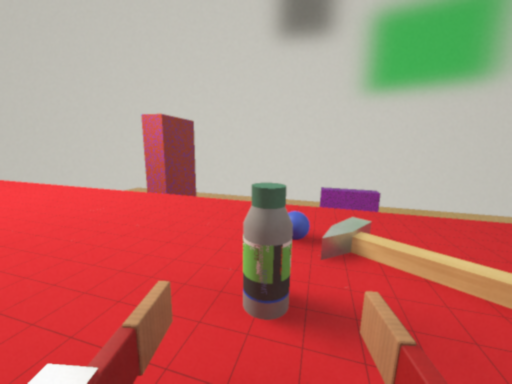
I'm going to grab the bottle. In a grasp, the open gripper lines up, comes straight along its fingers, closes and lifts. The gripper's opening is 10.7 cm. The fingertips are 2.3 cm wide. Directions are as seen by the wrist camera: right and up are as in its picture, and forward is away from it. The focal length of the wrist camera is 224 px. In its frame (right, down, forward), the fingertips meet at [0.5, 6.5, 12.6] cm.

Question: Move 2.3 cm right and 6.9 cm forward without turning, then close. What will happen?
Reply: It's held firmly, and lifts cleanly.

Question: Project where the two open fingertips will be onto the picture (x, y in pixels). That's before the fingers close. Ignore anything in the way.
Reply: [227, 263] and [351, 268]

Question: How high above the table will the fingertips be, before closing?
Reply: 3.5 cm
